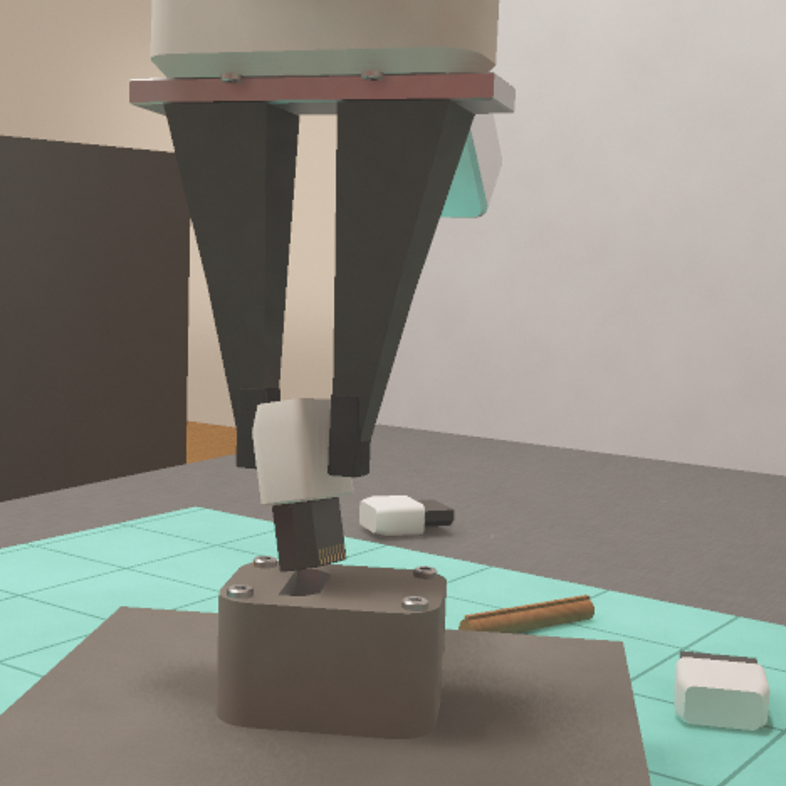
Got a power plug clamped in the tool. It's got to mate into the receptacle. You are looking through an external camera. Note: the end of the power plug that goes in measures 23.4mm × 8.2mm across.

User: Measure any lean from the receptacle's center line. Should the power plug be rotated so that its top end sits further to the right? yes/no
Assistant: yes

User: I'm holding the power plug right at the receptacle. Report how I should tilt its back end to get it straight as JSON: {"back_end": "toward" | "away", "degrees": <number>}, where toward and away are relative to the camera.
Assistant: {"back_end": "toward", "degrees": 12}

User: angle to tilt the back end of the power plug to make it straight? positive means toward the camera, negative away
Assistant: +12°

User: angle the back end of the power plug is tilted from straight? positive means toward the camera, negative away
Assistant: -12°

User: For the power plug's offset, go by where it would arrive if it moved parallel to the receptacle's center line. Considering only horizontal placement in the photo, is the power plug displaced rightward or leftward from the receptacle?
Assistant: It's displaced rightward.

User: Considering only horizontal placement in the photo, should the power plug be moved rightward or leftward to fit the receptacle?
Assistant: It should be moved leftward.

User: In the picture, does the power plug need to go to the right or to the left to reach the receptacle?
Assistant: It needs to go to the left.
